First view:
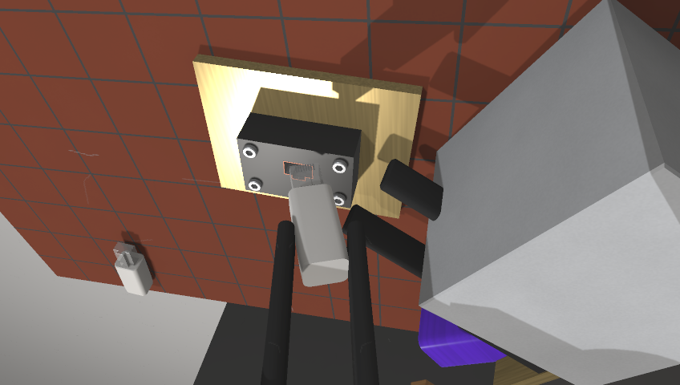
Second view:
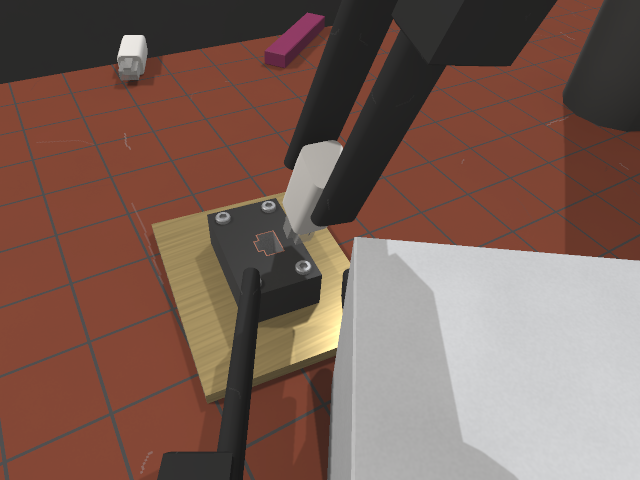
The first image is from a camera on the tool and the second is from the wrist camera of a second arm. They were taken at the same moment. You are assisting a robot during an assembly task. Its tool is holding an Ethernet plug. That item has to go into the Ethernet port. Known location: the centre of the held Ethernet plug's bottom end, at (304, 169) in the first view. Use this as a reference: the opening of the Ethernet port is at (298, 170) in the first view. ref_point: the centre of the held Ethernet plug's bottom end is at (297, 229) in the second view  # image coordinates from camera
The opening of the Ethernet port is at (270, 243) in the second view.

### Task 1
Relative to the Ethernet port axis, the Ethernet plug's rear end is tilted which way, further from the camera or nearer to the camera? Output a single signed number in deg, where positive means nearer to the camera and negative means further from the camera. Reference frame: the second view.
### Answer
+22

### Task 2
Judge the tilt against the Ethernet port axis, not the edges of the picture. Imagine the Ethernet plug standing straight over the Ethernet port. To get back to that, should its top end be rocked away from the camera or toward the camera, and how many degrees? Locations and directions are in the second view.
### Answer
Away from the camera, 22 degrees.

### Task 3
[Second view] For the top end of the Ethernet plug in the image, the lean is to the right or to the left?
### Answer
right

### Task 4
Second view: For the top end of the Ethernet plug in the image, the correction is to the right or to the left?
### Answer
left

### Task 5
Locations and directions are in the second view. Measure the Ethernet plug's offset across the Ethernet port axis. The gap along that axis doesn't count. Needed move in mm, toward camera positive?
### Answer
-1.1 mm

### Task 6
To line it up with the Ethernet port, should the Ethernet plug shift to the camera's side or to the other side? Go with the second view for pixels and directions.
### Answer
the other side
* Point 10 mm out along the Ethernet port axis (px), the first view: (291, 186)
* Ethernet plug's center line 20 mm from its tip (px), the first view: (312, 207)
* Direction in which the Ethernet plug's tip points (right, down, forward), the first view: [-0.20, -0.73, 0.66]
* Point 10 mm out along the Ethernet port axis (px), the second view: (269, 225)
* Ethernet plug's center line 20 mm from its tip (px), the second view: (308, 206)
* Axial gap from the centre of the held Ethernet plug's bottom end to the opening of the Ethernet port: 8.6 mm
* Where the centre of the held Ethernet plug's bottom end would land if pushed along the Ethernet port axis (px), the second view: (297, 245)
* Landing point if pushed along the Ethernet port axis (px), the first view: (309, 155)
